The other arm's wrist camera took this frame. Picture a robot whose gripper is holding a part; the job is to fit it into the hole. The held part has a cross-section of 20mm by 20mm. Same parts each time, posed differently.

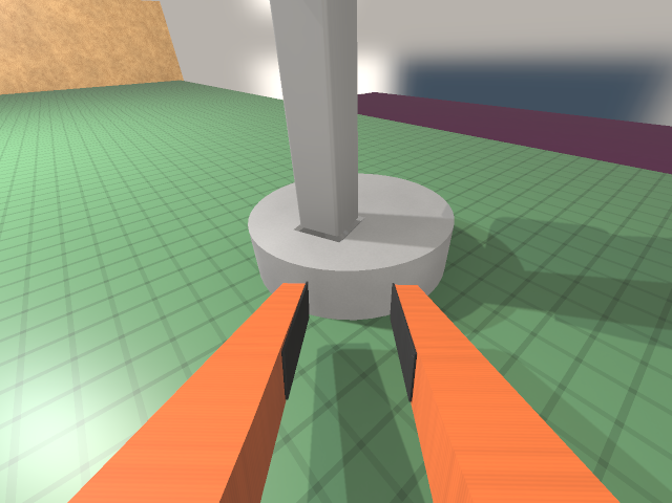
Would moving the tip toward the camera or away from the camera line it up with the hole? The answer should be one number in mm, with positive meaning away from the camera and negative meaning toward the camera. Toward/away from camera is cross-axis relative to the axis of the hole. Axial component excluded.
0.0
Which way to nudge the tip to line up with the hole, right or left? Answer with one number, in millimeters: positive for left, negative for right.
0.0
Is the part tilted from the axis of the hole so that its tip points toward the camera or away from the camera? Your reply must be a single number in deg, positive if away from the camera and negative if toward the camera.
0
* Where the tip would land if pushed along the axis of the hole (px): (330, 223)

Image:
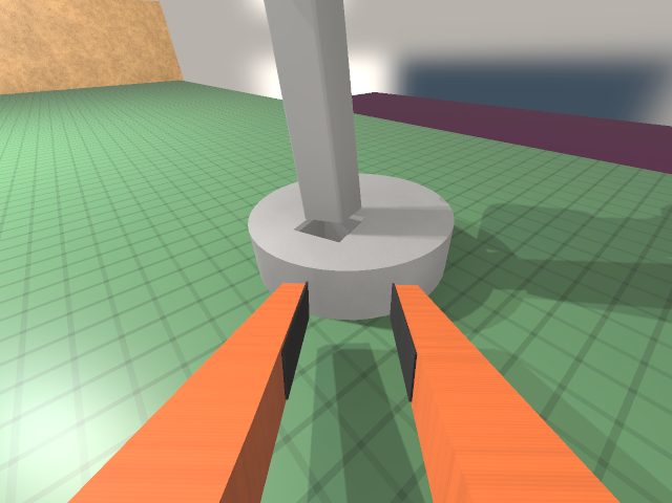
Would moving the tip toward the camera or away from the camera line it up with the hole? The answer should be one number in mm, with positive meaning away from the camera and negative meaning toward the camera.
-3.5
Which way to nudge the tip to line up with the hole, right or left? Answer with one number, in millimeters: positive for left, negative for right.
+2.0
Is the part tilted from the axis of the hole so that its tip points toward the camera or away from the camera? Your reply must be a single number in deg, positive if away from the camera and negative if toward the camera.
-7
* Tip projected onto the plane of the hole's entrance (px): (334, 219)

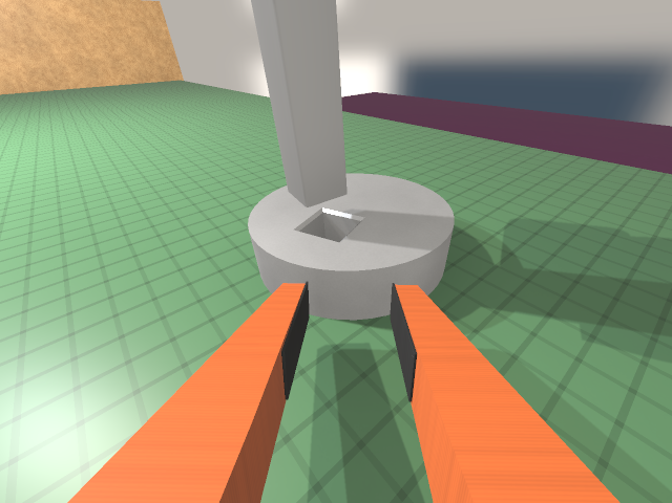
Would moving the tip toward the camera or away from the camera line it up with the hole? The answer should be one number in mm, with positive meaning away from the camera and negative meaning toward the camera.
-3.4
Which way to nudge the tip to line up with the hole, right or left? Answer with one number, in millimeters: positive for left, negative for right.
-4.7
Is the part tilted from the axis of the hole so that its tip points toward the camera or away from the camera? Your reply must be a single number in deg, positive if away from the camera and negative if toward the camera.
+3
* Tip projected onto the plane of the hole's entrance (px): (319, 220)

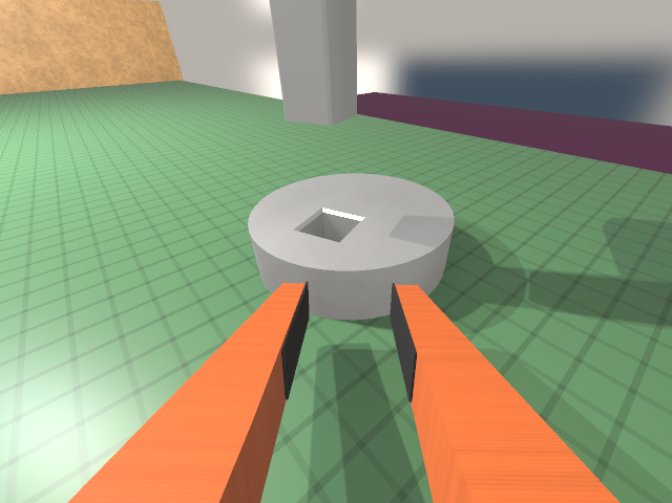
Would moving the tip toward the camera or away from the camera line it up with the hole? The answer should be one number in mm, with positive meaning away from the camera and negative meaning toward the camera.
-0.1
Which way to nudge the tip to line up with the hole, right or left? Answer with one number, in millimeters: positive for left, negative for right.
-0.2
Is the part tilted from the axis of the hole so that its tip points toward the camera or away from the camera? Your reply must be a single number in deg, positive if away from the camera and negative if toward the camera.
0
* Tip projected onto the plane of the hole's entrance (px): (329, 223)

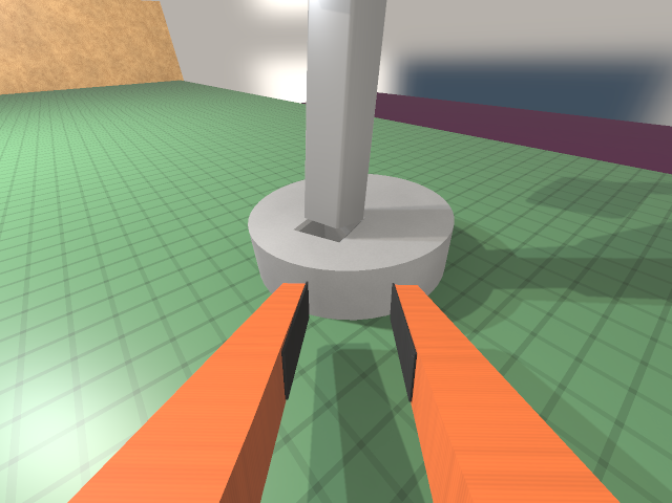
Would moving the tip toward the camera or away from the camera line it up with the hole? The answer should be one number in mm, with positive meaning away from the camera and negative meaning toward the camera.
-0.4
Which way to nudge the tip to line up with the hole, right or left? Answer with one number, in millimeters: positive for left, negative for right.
+1.9
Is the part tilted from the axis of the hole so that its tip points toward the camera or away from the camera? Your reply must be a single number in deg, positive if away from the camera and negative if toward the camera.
-10
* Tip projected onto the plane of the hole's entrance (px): (334, 222)

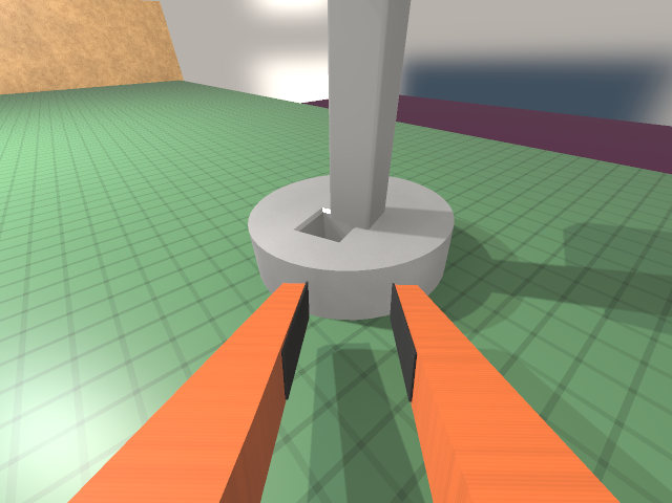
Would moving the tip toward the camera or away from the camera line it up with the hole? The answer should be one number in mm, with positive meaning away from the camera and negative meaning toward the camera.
-6.0
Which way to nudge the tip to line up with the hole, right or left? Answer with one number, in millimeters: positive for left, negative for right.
+13.1
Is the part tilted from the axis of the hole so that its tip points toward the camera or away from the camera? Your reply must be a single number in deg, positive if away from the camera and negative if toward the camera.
+4
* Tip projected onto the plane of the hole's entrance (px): (358, 216)

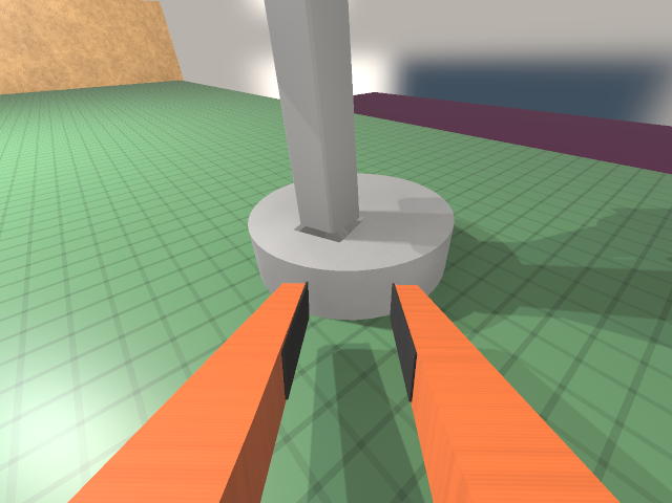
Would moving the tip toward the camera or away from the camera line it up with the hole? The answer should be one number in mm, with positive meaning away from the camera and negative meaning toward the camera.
0.0
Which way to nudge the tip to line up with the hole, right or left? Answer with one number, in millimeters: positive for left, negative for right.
+0.1
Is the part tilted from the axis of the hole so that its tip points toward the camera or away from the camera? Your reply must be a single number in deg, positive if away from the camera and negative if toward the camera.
-6
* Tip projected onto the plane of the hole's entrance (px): (330, 223)

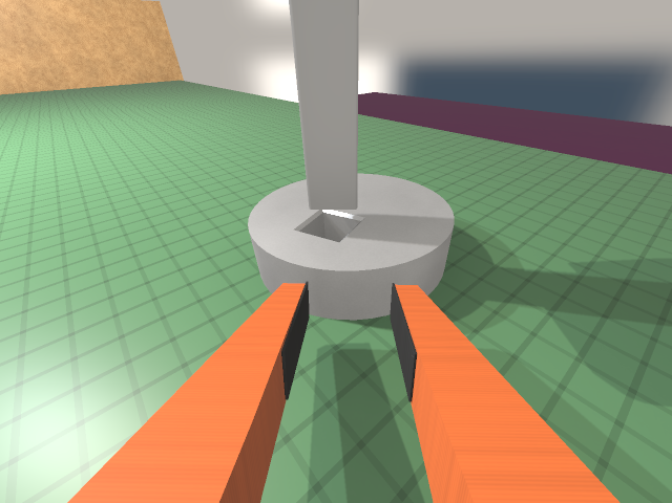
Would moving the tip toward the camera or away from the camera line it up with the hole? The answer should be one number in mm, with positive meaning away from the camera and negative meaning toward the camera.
-0.3
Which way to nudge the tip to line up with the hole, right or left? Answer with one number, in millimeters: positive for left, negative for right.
+2.6
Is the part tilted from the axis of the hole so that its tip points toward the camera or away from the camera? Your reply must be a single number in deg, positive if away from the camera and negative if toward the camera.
0
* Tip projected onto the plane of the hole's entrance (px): (335, 222)
